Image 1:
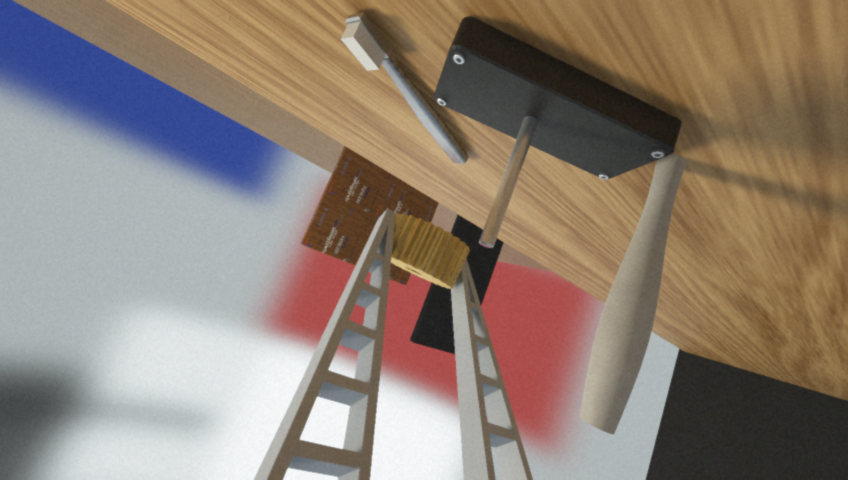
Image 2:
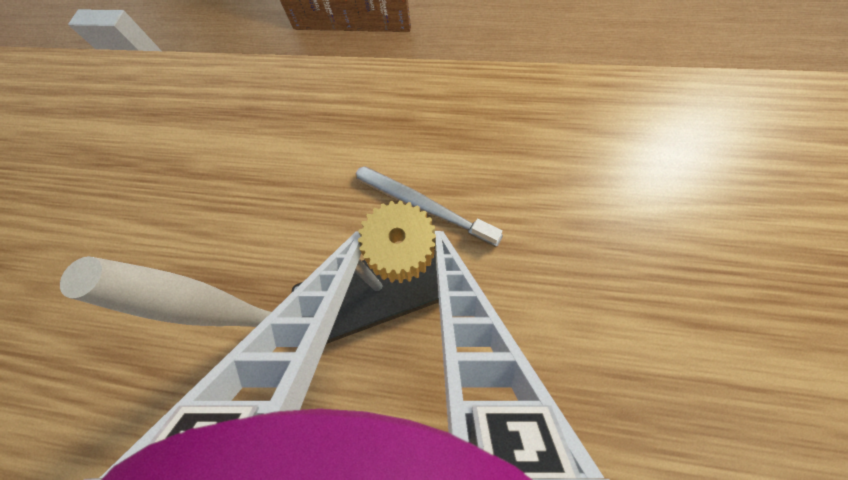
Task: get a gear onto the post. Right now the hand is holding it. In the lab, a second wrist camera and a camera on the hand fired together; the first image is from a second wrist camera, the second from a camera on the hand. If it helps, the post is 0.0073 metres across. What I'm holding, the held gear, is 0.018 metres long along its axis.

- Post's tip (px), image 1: [485, 245]
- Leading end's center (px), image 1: [431, 233]
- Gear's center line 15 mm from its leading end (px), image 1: [417, 263]
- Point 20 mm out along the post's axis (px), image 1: [471, 285]
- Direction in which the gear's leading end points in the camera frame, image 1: [0.43, -0.89, 0.18]
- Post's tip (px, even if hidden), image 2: [351, 259]
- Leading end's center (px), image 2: [399, 248]
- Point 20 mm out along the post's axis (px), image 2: [339, 246]
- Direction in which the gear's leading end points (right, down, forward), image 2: [0.00, 0.35, 0.94]
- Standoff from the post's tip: 5.6 mm
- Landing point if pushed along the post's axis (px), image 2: [401, 251]
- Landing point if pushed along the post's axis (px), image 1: [436, 221]
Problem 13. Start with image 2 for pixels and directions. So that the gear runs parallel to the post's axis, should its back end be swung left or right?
Left
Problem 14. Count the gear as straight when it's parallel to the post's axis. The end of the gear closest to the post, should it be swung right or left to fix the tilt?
It should be swung right.
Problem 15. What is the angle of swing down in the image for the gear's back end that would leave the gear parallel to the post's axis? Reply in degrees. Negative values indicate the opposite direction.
0
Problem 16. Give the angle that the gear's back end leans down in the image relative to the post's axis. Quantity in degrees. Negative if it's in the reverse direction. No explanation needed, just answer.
0
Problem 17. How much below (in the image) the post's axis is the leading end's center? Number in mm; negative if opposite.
-3.4
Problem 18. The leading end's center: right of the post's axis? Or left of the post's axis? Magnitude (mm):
Right, 27.2 mm
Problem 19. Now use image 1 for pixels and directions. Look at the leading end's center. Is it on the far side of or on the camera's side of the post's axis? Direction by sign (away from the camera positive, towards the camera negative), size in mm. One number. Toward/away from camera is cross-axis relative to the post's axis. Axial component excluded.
-11.3
